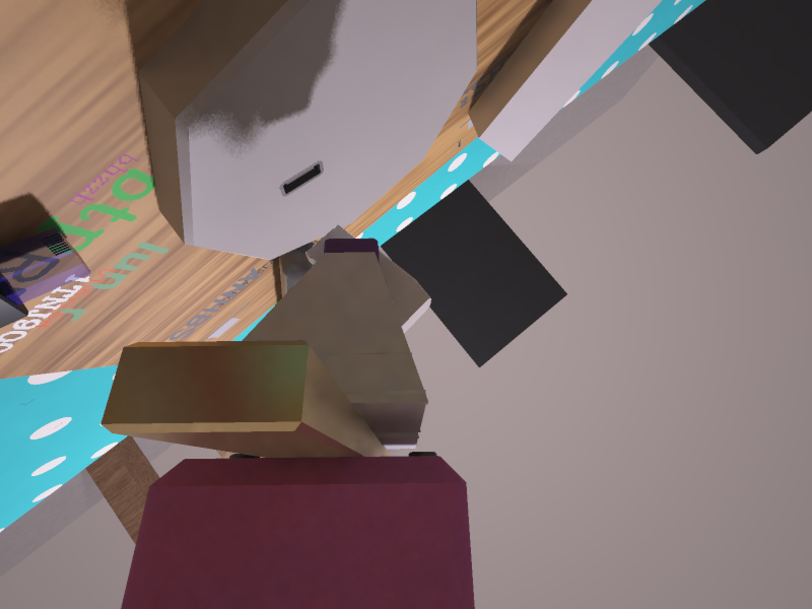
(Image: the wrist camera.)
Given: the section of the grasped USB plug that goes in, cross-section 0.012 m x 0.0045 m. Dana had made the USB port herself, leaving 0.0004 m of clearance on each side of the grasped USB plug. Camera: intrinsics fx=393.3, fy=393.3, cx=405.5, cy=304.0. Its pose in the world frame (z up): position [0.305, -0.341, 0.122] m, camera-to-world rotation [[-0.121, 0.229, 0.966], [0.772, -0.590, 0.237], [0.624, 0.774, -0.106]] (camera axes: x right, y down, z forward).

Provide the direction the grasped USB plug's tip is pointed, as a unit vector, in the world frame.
[0.22, -0.14, -0.97]
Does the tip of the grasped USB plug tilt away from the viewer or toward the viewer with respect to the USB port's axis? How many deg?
11° away
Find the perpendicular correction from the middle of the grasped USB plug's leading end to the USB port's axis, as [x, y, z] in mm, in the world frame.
[7.2, 8.3, 0.0]
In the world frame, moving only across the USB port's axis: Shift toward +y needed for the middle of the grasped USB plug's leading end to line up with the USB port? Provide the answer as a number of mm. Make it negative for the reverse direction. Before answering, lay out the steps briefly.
Move to the right ≈ 6.7 mm, along [-0.20, 0.98, 0.00]
Move away from the viewer ≈ 8.8 mm, along [0.98, 0.20, 0.00]
y: 6.7 × 0.98 + 8.8 × 0.2 = 8.3 mm
Answer: 8.3
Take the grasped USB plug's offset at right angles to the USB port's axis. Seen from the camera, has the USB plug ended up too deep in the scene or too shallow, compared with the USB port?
Too shallow
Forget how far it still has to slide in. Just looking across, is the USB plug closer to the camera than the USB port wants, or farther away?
closer
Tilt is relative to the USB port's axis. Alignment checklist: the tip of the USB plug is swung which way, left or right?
left
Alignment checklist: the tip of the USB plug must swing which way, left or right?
right
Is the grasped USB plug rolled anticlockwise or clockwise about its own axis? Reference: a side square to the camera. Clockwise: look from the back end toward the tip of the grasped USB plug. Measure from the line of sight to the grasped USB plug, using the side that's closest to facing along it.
clockwise
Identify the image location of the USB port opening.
[302, 178]
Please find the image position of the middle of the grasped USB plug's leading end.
[323, 242]
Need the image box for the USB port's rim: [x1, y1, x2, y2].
[282, 162, 320, 194]
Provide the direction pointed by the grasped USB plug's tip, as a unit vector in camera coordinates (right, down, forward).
[-0.74, -0.61, 0.28]
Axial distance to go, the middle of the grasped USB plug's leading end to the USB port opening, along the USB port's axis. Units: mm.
22.6 mm
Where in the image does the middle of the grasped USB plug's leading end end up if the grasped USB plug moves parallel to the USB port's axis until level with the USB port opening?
[273, 180]
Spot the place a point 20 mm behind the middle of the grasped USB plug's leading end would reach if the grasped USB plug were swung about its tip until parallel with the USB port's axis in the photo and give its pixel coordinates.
[368, 300]
